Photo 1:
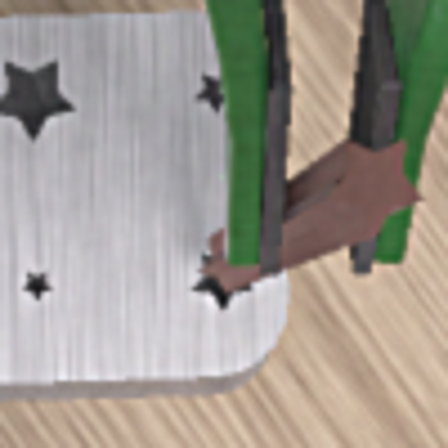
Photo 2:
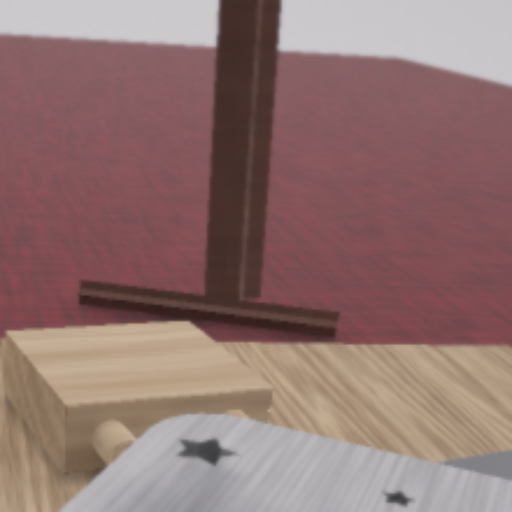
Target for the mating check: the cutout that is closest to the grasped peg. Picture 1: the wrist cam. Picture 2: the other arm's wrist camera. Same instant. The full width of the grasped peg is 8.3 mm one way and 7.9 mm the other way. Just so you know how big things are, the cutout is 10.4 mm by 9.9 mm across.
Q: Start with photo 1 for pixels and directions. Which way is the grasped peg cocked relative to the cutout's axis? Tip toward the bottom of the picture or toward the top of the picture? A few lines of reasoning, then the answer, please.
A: Tip at [226, 262]
50 mm back along its center line: [292, 227]
If it were straight, that would be at [239, 179]
The difference has a component of 46.1 px toward the bottom of the picture
At about 9.26 px/mm, that's 46.1 / 9.26 = 5.0 mm
Its rear end leans asin(5.0 / 50) = 6° that way, so its tip points toward the top of the picture
=> Up
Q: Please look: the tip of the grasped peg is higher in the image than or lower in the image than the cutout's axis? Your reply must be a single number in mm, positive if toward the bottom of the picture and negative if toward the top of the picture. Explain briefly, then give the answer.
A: Tip at [226, 262], cutout at [222, 279]
Gap along the axis ≈ 23.4 mm
Pushed straight in, it lands at [222, 288]
Its miss has a component of 9.5 px toward the bottom of the picture
Scale that way ≈ 6.2 px/mm
Offset = 9.5 / 6.2 = 1.5 mm
=> 1.5
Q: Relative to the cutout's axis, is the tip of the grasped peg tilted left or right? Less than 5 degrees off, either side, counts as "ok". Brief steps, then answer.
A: Tip at [226, 262]
50 mm back along its center line: [292, 227]
If it were straight, that would be at [239, 179]
The difference has a component of 53.4 px right
At about 9.35 px/mm, that's 53.4 / 9.35 = 5.7 mm
Its rear end leans asin(5.7 / 50) = 7° that way, so its tip points left
=> Left
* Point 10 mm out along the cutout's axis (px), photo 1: [223, 268]
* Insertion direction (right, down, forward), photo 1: [-0.01, 0.05, 1.00]
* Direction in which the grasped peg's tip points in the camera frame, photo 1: [-0.12, -0.05, 0.99]
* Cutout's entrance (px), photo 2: [205, 450]
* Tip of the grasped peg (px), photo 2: [229, 297]
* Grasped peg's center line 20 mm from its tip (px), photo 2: [238, 144]
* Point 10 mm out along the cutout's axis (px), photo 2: [213, 389]
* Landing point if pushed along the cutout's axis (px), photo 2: [208, 447]
